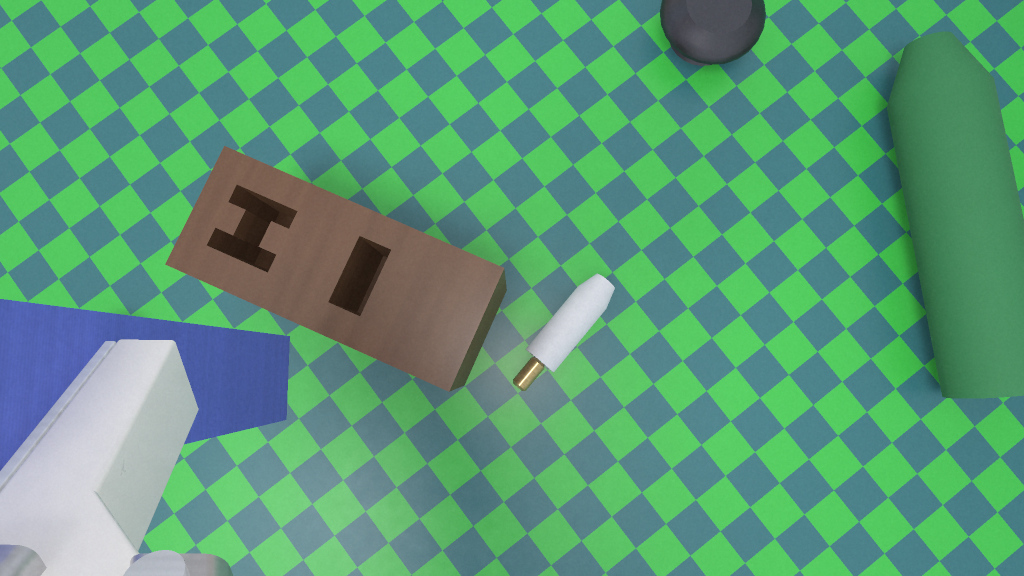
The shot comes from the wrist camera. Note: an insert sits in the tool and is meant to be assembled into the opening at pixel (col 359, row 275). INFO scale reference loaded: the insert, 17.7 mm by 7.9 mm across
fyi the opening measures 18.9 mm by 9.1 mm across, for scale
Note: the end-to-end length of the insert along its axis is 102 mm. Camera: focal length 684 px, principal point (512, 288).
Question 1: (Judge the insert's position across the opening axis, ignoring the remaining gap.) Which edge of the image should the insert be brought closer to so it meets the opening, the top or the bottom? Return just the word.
top
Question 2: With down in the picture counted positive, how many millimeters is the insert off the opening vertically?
27.5 mm
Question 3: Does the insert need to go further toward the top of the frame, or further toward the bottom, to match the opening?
Further toward the top
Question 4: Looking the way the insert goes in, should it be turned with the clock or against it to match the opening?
With it
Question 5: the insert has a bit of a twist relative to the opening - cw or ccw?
ccw
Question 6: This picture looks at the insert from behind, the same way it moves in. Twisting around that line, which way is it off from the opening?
Counterclockwise.
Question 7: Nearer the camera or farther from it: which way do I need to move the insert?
Nearer the camera.
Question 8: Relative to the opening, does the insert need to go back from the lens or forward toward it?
Forward toward the lens, 6.7 mm.
